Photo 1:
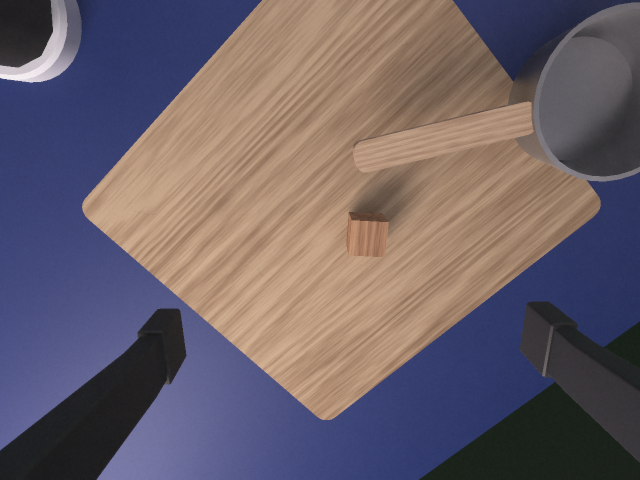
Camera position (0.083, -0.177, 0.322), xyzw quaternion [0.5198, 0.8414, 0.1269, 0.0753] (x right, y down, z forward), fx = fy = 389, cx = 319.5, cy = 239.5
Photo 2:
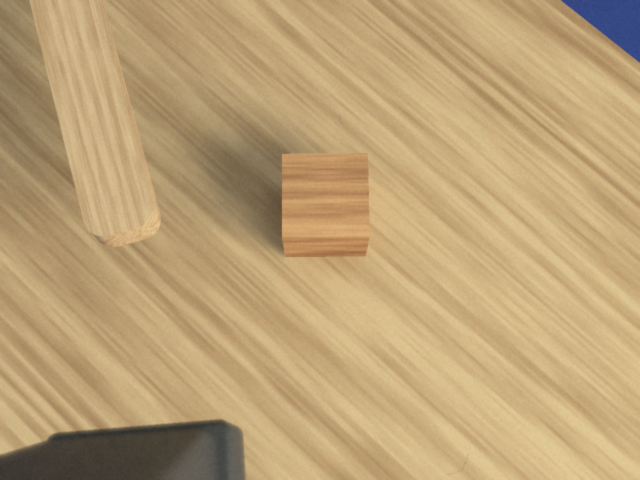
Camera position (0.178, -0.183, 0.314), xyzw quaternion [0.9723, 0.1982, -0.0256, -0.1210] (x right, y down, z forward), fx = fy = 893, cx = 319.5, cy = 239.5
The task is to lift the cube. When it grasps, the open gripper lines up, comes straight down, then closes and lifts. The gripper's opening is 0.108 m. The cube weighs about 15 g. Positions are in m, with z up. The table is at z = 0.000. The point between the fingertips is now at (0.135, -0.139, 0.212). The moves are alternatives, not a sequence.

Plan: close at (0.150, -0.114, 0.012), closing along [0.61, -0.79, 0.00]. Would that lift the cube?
Yes

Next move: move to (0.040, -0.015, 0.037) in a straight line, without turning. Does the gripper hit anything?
Yes.

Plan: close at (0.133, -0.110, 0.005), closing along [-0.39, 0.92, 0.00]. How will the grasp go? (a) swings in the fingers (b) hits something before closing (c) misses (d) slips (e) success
e

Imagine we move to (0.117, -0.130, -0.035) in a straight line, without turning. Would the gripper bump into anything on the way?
Yes

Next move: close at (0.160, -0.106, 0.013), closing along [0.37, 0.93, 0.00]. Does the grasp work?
No

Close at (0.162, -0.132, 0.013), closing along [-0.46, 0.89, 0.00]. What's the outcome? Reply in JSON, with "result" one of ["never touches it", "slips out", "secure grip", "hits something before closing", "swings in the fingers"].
{"result": "secure grip"}

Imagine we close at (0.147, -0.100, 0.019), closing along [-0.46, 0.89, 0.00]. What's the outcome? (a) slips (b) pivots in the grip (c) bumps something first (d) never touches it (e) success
e

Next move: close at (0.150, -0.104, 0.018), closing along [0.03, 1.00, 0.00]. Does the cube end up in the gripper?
Yes.

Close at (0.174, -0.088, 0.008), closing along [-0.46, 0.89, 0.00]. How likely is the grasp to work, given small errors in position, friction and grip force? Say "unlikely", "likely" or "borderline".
unlikely

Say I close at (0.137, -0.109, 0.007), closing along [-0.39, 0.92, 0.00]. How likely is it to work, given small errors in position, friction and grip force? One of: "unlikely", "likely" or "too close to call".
likely
